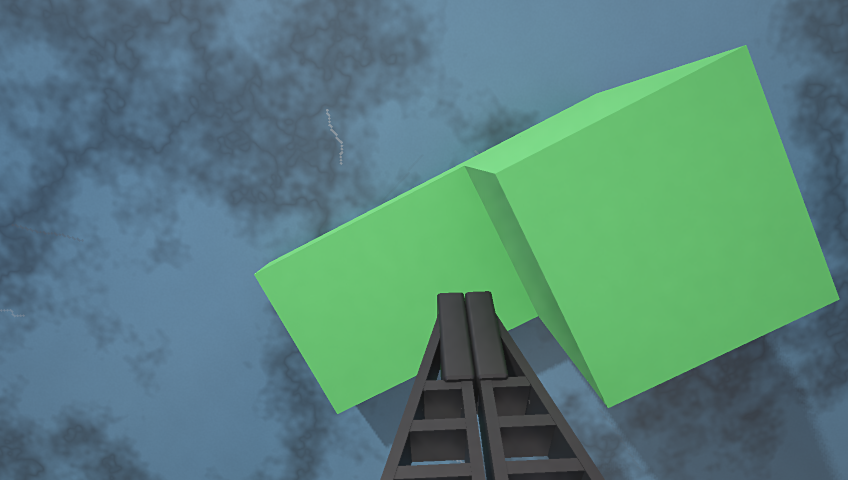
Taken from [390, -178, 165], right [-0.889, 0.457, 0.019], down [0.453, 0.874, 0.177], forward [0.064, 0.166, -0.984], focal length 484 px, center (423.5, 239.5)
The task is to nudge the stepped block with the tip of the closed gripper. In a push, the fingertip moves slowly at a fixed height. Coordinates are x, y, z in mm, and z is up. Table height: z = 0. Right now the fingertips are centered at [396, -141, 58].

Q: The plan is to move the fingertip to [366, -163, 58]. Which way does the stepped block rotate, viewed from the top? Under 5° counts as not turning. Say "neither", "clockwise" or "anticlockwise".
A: clockwise
